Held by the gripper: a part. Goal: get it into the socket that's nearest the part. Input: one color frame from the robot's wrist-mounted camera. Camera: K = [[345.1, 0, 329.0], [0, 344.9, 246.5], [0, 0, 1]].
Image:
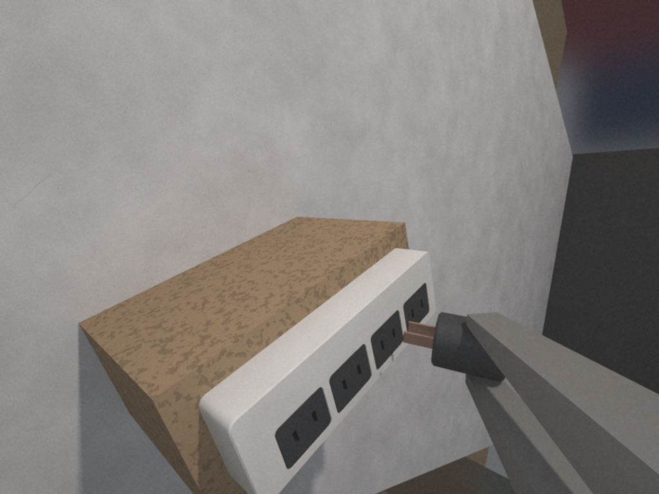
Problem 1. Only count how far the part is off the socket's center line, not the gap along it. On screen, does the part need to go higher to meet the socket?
No
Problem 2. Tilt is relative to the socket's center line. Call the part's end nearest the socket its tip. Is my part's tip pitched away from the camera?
No.
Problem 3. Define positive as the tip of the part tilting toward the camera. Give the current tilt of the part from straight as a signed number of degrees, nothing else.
20
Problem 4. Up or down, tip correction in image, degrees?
Up 5°
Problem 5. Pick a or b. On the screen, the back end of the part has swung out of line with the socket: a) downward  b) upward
b
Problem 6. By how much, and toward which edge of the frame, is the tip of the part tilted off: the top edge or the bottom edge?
5° toward the bottom edge
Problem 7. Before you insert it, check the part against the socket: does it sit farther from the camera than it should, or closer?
Closer
